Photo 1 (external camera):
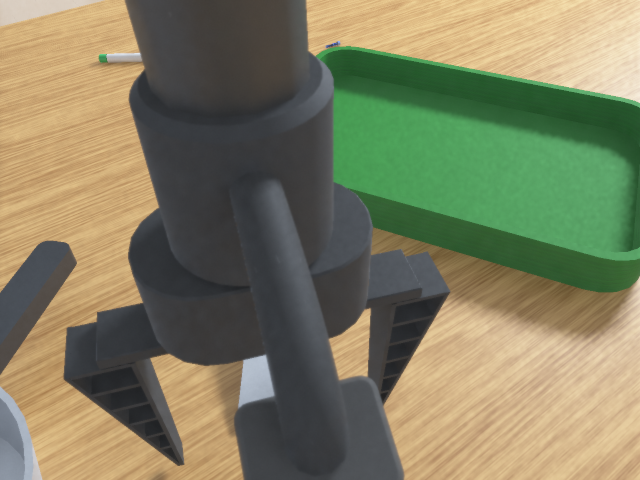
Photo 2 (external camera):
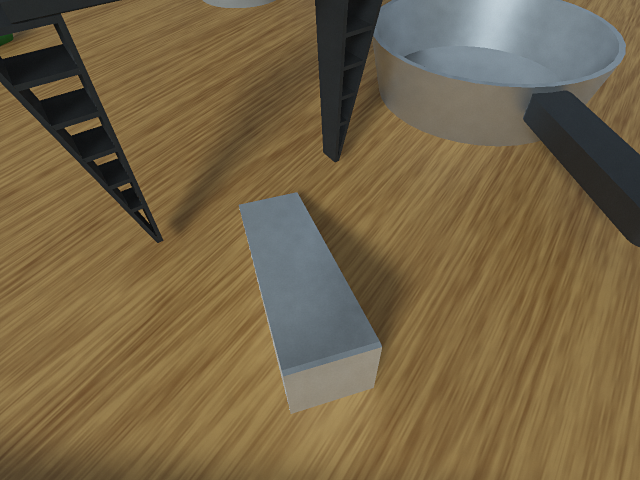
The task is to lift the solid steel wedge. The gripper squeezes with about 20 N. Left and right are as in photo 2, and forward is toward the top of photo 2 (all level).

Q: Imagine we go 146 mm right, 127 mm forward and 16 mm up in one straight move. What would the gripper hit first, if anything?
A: The pan
